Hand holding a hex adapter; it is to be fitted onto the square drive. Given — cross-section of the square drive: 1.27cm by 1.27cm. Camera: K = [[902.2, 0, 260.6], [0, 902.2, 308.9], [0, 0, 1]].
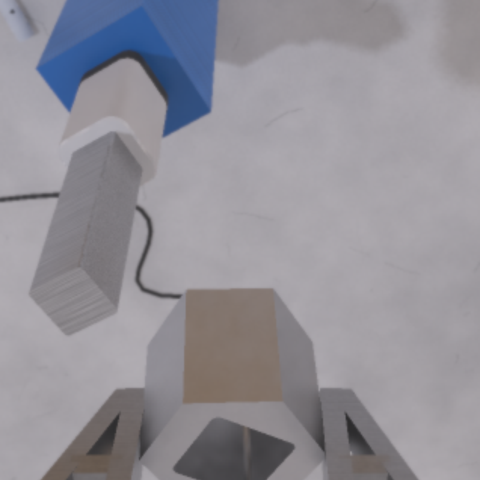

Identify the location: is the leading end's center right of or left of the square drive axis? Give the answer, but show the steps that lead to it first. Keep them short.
Leading end at [230, 342], square drive at [73, 302]
Gap along the axis ≈ 28.8 mm
Pushed straight on, it lands at [232, 241]
Its miss has a component of 148.8 px right
Scale that way ≈ 5.34 px/mm
Offset = 148.8 / 5.34 = 27.9 mm
=> Right

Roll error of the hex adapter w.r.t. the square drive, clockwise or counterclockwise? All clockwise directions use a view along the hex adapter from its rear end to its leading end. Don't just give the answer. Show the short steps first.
Across its leading end, its midline runs from [166, 316] to [290, 366]
Matched to the square drive, that would run from [192, 295] to [265, 384]
So it's rolled about 30° counterclockwise
=> Counterclockwise

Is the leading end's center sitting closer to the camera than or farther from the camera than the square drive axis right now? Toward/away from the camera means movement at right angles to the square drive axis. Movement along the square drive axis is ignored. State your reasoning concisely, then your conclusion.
Leading end at [230, 342], square drive at [73, 302]
Gap along the axis ≈ 28.8 mm
Pushed straight on, it lands at [232, 241]
Its miss has a component of 82.7 px closer to the camera
Scale that way ≈ 4.28 px/mm
Offset = 82.7 / 4.28 = 19.3 mm
=> Closer
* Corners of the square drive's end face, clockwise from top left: [26, 293], [80, 265], [119, 311], [66, 337]
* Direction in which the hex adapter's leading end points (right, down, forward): [-0.04, -0.66, 0.75]
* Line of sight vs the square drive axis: 39°
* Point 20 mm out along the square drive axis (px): [56, 371]
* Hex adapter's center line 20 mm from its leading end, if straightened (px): [228, 433]
